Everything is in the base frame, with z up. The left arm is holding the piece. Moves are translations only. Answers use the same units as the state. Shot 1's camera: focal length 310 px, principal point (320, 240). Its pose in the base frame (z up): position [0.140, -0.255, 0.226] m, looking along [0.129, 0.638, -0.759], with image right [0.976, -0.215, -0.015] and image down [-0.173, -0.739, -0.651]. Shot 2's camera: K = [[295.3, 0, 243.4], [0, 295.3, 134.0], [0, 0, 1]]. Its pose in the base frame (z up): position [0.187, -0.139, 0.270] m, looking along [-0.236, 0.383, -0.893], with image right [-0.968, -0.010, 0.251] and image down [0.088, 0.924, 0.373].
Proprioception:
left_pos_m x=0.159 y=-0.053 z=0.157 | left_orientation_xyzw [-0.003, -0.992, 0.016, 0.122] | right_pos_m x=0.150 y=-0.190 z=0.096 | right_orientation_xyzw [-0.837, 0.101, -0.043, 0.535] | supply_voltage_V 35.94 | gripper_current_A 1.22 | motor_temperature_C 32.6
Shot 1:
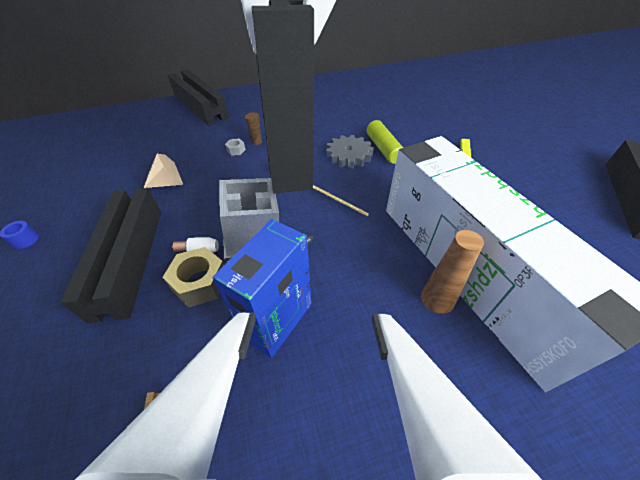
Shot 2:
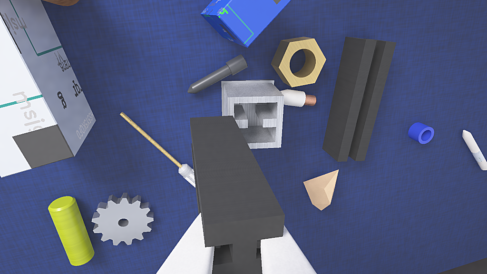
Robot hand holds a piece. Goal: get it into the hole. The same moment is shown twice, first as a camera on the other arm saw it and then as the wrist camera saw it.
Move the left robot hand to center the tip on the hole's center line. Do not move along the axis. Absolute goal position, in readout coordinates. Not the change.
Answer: x=0.125 y=-0.058 z=0.162

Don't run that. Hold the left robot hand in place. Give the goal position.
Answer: x=0.159 y=-0.053 z=0.157
